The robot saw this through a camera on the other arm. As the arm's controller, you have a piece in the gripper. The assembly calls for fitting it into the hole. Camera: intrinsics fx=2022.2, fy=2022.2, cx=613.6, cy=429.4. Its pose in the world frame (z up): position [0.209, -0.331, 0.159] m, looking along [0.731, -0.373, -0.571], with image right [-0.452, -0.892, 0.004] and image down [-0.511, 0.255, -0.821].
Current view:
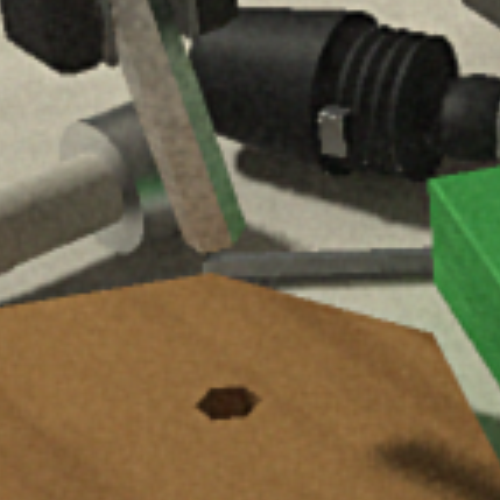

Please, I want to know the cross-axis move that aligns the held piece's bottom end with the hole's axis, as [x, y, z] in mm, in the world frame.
[0.9, 1.0, 0.0]
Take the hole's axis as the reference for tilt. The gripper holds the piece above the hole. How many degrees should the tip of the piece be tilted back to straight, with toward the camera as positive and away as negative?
+6°
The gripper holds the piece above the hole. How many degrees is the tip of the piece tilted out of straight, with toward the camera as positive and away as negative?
-6°
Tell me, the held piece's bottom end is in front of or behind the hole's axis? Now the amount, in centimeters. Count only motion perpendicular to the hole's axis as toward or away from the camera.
0.1 cm in front
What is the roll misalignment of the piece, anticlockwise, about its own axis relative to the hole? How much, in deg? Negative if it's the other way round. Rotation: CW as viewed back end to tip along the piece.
0
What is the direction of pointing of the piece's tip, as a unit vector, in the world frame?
[0.05, -0.20, -0.98]
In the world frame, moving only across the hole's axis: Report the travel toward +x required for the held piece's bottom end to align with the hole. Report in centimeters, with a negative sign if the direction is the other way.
0.1
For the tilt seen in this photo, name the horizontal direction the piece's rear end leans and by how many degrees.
Left, 10°
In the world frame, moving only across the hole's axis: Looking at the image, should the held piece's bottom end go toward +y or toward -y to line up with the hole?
+y
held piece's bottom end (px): (217, 236)
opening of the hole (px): (228, 402)
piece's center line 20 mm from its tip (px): (168, 101)
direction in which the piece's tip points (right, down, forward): [0.15, 0.73, 0.67]
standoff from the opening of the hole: 2.5 cm
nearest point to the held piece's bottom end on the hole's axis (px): (207, 235)
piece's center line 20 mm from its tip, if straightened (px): (198, 88)
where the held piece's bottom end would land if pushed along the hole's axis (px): (237, 404)
